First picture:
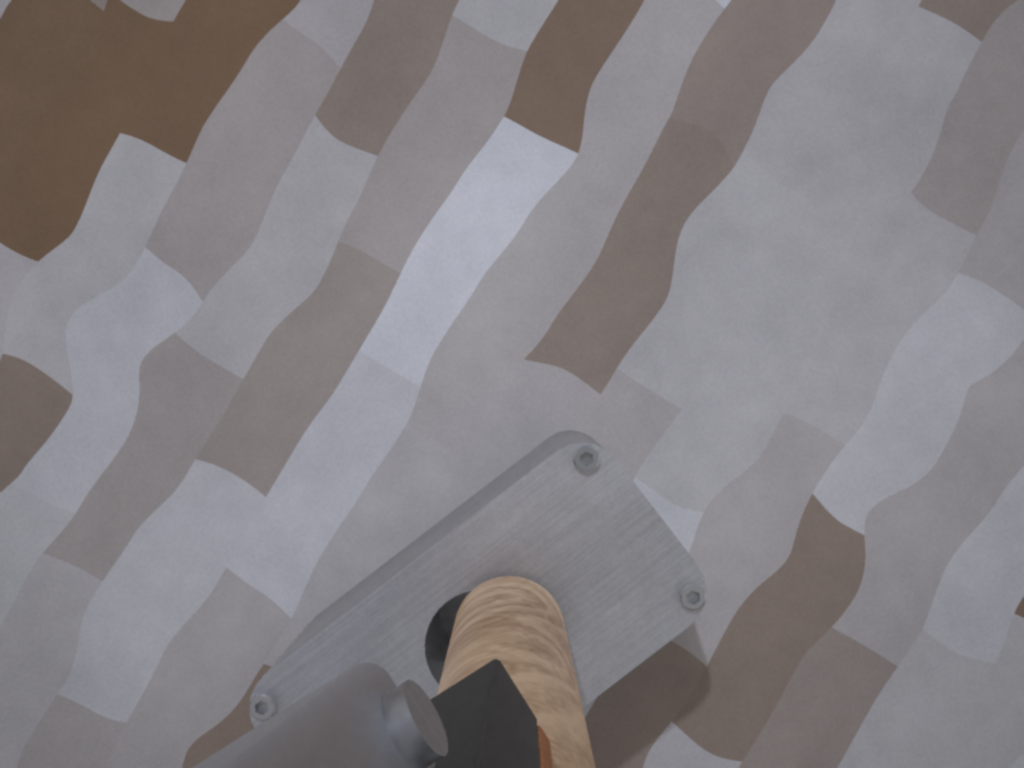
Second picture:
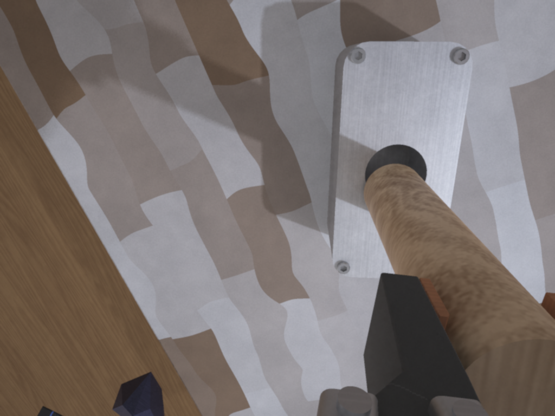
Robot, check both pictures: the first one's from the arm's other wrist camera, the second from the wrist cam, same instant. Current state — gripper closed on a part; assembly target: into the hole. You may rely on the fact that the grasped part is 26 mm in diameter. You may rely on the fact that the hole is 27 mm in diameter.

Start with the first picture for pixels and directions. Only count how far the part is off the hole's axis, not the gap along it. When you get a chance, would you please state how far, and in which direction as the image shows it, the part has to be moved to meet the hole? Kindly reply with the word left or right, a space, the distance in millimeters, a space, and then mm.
left 6.1 mm
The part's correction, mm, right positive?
-6.1 mm
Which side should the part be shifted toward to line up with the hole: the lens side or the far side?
the far side
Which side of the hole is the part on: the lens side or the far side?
the lens side
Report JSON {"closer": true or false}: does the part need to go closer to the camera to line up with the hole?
{"closer": false}
